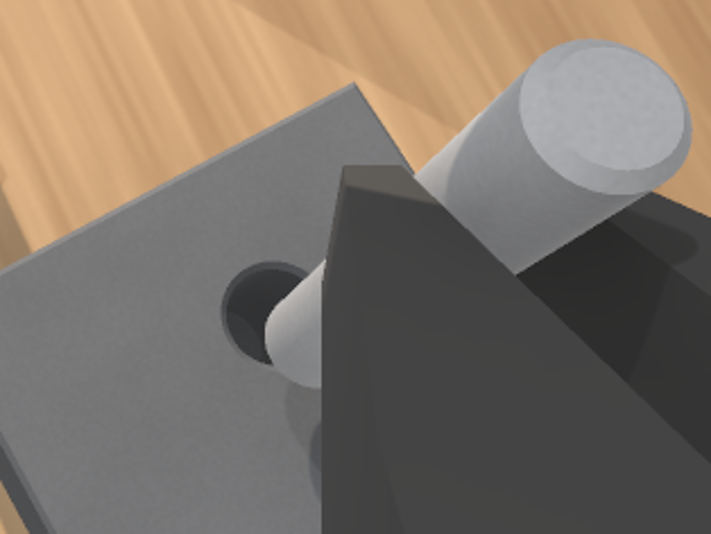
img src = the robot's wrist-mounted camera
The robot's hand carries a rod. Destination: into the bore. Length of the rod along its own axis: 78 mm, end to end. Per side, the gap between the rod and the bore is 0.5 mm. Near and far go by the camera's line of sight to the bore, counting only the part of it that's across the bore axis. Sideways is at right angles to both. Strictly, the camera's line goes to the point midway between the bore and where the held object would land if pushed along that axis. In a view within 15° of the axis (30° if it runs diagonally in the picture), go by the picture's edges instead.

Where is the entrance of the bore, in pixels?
(276, 315)
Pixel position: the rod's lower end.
(310, 342)
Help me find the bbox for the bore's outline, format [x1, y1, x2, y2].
[227, 268, 326, 364]
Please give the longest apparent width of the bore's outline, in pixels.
101 px
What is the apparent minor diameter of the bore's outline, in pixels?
94 px
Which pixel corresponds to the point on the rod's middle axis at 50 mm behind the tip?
(463, 224)
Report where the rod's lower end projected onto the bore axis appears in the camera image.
(293, 305)
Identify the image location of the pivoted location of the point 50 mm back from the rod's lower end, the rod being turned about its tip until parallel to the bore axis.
(462, 267)
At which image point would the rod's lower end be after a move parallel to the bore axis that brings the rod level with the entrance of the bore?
(292, 351)
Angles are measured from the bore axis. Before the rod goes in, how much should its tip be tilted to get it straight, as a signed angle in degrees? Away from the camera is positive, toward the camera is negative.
+3°
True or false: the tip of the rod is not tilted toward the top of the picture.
True
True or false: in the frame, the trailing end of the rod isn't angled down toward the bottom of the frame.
True
